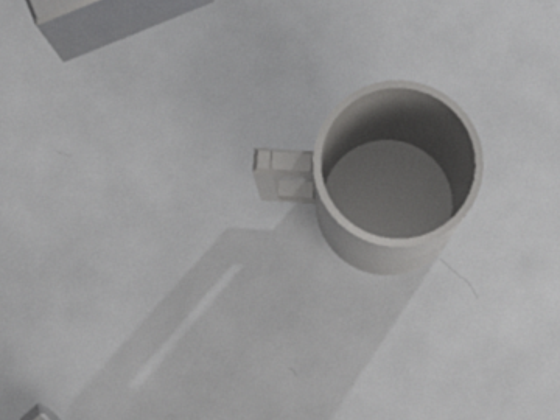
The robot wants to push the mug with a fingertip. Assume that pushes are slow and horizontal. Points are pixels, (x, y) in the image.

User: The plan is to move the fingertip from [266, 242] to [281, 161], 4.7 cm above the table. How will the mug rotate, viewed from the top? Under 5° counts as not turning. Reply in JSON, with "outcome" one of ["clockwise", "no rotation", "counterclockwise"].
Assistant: {"outcome": "clockwise"}
